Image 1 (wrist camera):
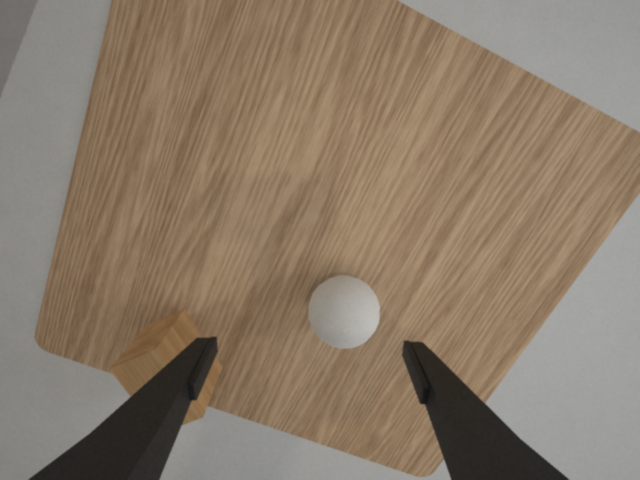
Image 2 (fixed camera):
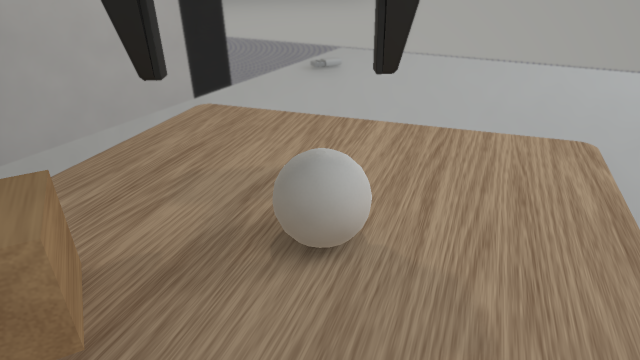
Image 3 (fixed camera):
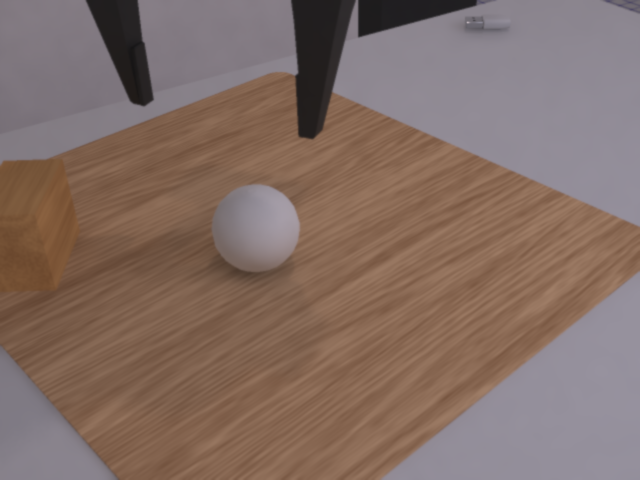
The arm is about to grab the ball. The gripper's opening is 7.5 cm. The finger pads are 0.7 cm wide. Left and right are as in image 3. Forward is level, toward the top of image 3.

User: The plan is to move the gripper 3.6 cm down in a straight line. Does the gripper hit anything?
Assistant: No
